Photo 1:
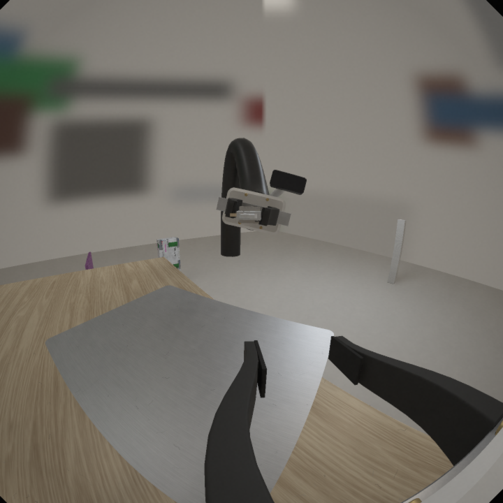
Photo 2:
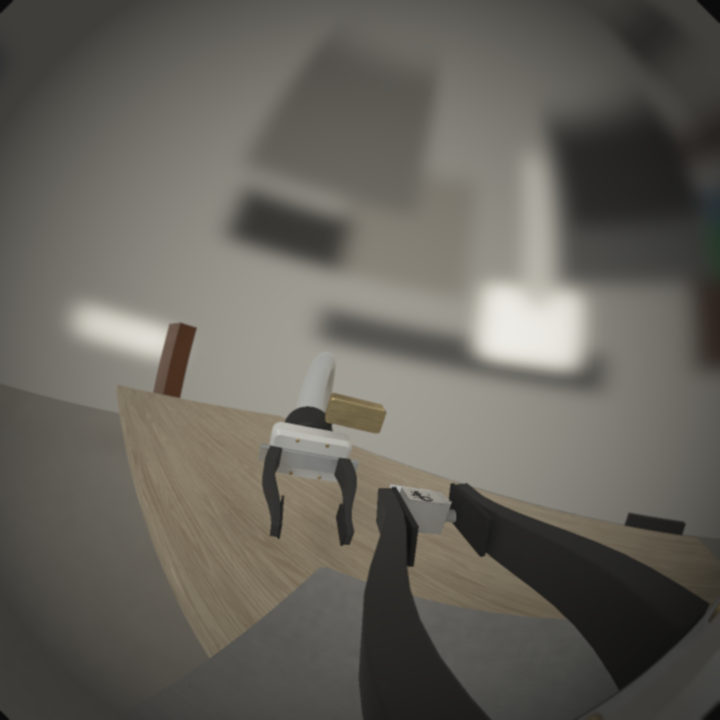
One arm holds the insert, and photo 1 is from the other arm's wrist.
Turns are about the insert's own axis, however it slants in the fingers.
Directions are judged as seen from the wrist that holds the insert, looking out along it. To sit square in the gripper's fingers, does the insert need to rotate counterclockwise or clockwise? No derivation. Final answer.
Counterclockwise
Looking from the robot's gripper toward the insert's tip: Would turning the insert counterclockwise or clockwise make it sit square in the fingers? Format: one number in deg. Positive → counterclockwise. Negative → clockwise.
11
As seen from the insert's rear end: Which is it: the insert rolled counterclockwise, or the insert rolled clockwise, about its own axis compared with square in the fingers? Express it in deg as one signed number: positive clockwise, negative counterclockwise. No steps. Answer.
11
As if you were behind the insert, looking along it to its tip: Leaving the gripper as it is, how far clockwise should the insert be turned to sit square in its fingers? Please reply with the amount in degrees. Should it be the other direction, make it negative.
-11
